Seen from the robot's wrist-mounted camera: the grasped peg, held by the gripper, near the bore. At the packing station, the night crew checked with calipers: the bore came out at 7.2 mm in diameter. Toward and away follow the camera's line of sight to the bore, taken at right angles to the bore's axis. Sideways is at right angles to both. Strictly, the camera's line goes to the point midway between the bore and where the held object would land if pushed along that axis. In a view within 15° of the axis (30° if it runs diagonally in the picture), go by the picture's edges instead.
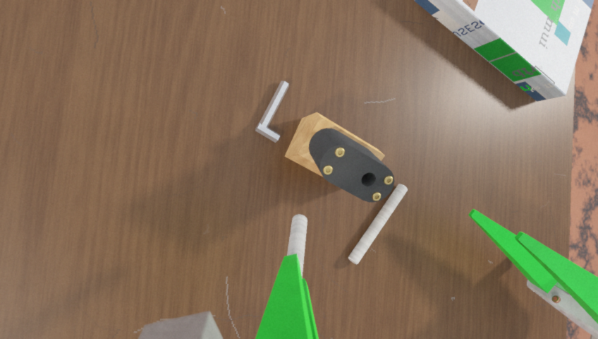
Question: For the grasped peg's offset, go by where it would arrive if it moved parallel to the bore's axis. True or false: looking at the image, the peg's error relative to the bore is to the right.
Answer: False
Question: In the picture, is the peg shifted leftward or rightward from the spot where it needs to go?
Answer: It's shifted leftward.
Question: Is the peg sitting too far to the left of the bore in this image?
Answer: Yes
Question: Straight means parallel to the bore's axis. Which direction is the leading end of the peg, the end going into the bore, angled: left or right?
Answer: right
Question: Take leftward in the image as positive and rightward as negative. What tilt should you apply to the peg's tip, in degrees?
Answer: 16.9°
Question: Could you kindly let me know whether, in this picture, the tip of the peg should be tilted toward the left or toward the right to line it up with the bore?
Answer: The tip should be tilted toward the left.
